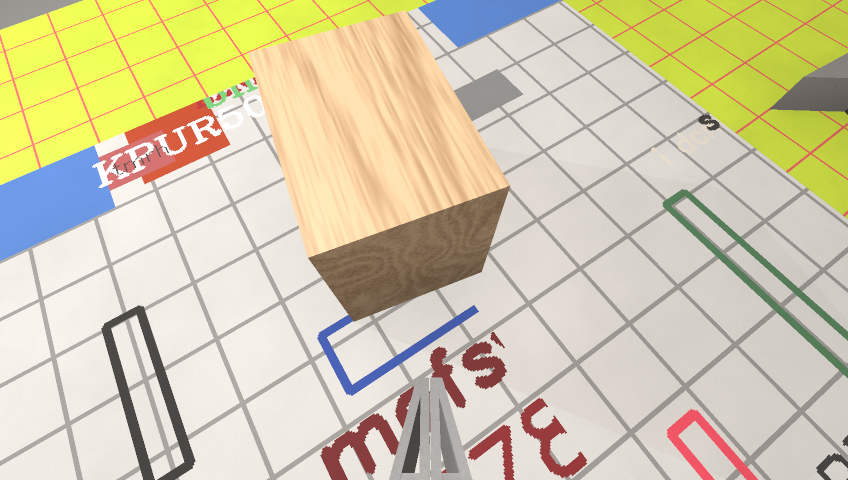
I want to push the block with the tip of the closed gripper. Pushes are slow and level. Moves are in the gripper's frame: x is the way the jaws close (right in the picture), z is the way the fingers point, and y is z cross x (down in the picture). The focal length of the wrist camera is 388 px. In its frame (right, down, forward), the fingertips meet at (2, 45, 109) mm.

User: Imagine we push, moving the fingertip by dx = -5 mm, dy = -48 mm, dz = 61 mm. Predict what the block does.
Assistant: It slides, and turns counterclockwise by about 15° (seen from above).

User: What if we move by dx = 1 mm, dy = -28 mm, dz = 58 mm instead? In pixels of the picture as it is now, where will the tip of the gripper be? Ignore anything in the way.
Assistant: (430, 226)

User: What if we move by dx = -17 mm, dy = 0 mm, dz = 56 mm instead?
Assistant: (388, 289)

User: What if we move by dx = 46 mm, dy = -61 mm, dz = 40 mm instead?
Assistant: (577, 149)

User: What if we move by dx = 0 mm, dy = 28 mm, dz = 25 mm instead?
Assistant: (429, 399)

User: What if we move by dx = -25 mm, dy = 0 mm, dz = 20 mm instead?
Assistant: (352, 350)

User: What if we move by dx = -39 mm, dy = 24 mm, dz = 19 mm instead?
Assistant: (320, 406)
